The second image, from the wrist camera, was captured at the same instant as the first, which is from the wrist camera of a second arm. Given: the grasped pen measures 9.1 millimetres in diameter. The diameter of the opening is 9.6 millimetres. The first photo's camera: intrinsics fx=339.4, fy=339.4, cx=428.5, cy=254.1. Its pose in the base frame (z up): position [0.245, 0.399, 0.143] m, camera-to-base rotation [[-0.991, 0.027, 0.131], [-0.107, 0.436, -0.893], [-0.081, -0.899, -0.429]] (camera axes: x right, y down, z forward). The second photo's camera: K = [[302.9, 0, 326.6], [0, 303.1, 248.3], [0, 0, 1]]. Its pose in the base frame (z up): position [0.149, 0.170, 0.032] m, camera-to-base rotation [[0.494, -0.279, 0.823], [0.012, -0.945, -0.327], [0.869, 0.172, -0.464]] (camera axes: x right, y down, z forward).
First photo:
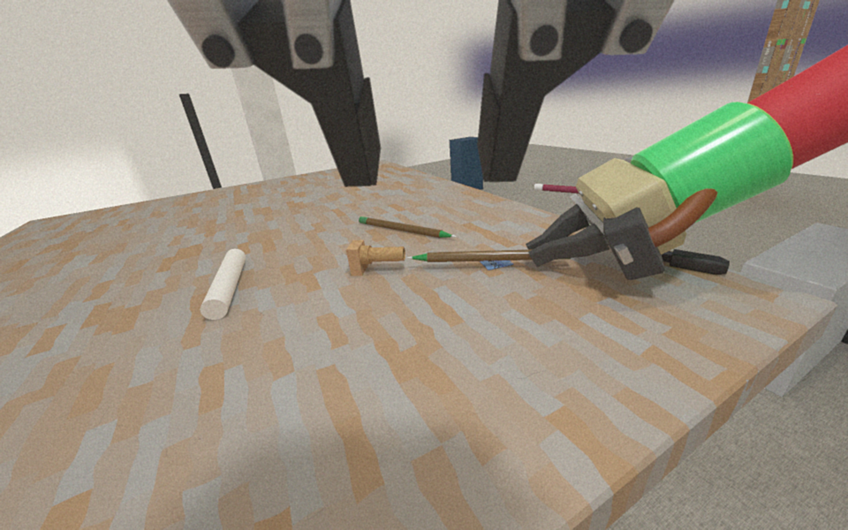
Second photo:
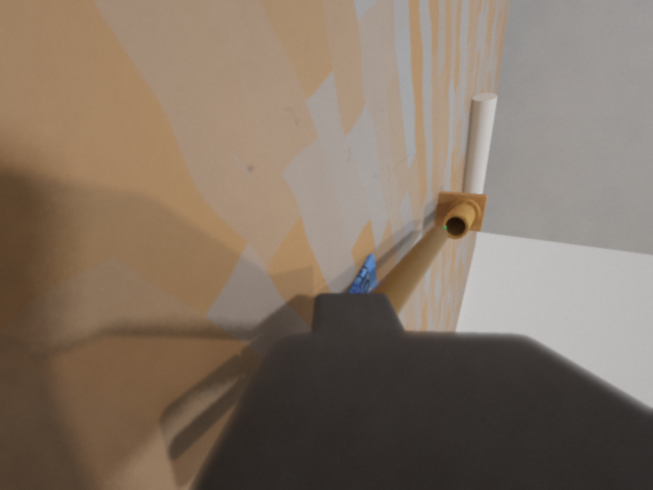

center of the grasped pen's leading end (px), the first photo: (406, 257)
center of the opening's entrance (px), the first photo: (404, 253)
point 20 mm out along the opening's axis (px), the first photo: (426, 253)
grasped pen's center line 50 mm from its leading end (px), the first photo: (463, 256)
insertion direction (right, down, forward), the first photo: [-0.99, 0.03, 0.13]
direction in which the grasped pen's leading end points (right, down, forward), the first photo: [-0.99, 0.03, 0.13]
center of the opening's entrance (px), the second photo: (454, 226)
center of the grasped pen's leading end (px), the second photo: (445, 226)
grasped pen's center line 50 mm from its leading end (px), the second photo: (420, 257)
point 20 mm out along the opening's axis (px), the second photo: (448, 236)
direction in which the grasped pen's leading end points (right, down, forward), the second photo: [0.49, -0.28, 0.82]
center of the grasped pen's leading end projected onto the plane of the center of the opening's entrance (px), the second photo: (445, 225)
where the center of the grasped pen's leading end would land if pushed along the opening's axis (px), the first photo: (404, 258)
